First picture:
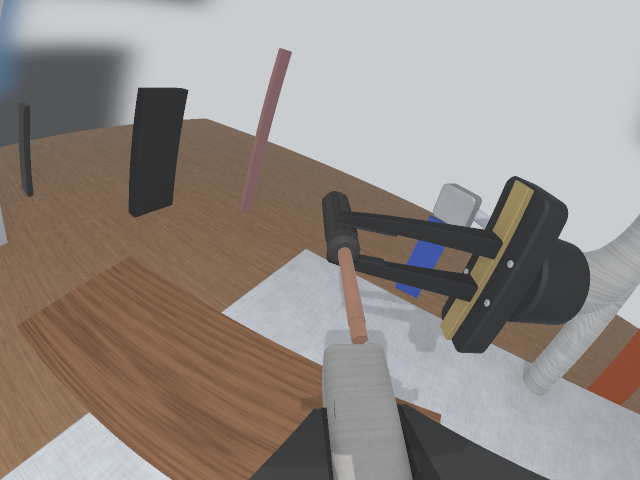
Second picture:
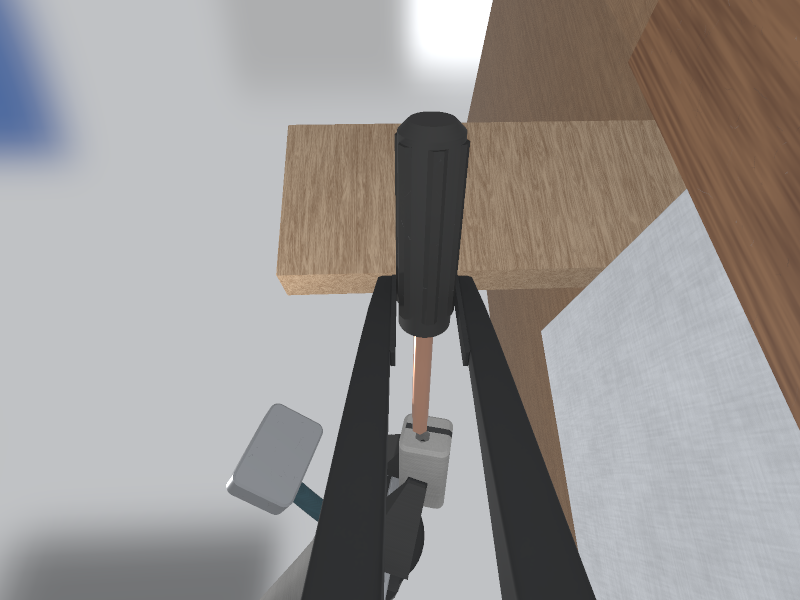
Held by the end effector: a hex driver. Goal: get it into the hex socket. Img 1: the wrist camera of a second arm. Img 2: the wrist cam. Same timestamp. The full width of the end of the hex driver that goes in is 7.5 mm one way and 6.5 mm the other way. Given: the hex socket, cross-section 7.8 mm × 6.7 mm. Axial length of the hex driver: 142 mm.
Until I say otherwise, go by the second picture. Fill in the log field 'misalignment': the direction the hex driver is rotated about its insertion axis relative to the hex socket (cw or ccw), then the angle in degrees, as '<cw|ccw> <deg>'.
ccw 11.2
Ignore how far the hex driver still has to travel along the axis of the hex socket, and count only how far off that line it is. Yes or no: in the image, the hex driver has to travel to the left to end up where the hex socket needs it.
No
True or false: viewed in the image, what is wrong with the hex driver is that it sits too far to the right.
False
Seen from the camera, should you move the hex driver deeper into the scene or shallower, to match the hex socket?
Deeper
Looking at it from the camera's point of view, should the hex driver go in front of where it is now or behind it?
behind
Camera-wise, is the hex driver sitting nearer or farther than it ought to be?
nearer
